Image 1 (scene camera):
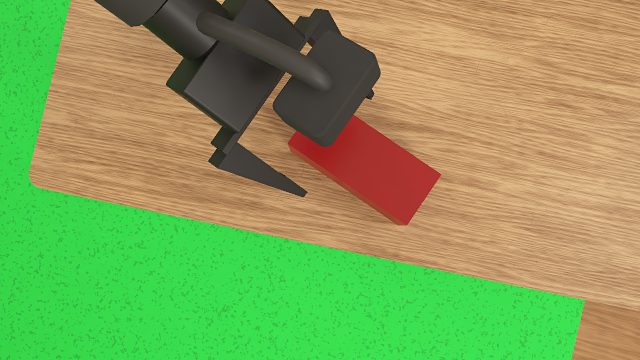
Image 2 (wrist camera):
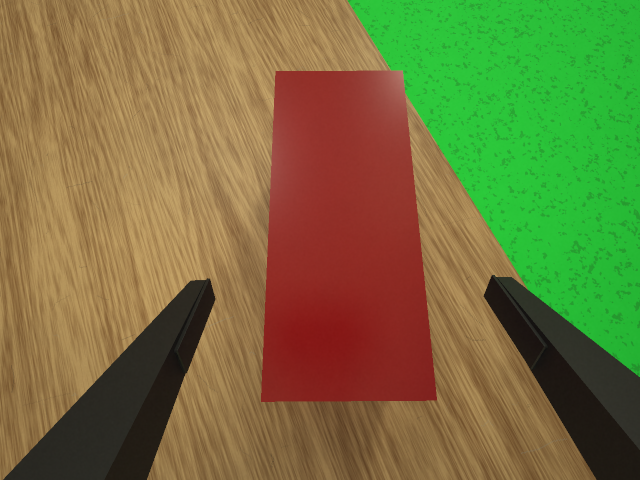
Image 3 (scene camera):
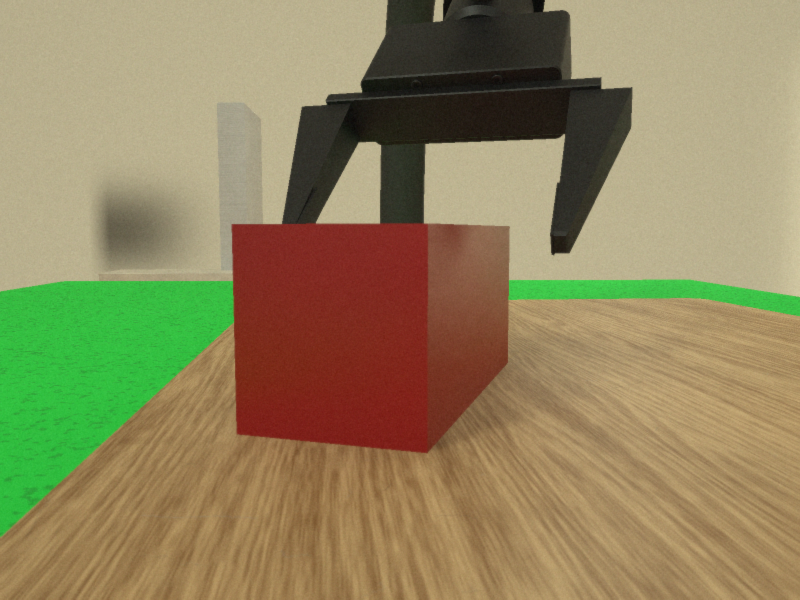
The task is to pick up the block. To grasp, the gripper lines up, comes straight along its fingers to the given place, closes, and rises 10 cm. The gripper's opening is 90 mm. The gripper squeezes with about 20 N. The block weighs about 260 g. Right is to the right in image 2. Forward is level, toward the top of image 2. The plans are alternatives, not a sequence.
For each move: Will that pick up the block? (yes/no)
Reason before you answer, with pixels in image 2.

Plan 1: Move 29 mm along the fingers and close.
Open fingertips: (233, 239) and (454, 237)
Their height above the table: 27 mm
Way in: clear.
The fingers overlap it by 44 mm from their tips.
Width at the pads: 48 mm
Once gripped, the pads press on it head-on.
Weight: about 260 g
Center of mass: (338, 233)
The pads can hold that.
Answer: yes

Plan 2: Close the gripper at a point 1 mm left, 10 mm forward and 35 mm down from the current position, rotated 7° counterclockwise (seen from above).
Open fingertips: (239, 289) and (437, 261)
Their height above the table: 11 mm
Way in: clear.
The fingers overlap it by 61 mm from their tips.
Width at the pads: 51 mm
Once gripped, the pads press on it head-on.
Weight: about 260 g
Center of mass: (338, 233)
The pads can hold that.
Answer: yes

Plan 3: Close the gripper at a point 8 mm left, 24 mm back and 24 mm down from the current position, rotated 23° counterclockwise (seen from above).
Open fingertips: (213, 413) and (429, 311)
Their height above the table: 21 mm
Way in: clear.
The fingers overlap it by 29 mm from their tips.
They meet a corner or a slope.
That's too steep for friction to hold.
Answer: no
